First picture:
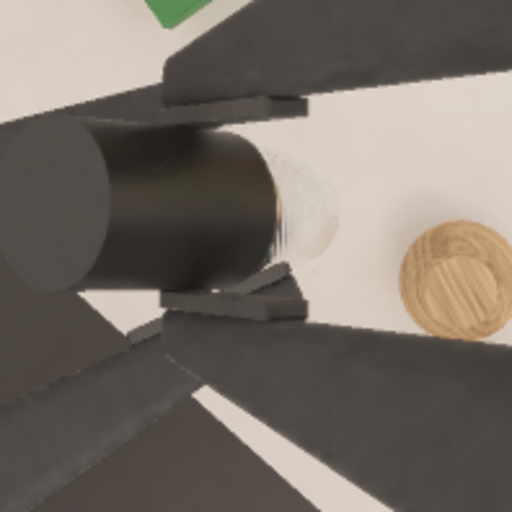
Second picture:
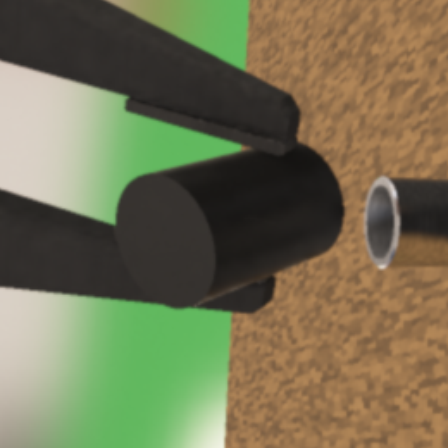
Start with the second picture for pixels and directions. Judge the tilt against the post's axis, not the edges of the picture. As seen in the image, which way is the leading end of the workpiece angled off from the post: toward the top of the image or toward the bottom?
top
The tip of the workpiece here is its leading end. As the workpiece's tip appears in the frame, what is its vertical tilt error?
Tip tilted up
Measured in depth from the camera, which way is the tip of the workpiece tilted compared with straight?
Away from the camera
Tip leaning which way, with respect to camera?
Away from the camera.
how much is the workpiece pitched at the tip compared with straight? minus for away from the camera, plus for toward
-30°
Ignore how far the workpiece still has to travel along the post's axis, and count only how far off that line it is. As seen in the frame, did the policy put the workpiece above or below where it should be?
Above
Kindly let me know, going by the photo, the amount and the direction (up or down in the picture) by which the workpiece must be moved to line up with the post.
Down, 3.0 mm
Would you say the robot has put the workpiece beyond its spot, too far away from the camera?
Yes
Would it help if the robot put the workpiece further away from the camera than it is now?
No
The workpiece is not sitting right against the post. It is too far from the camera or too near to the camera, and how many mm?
Too far from the camera, by 6.2 mm.
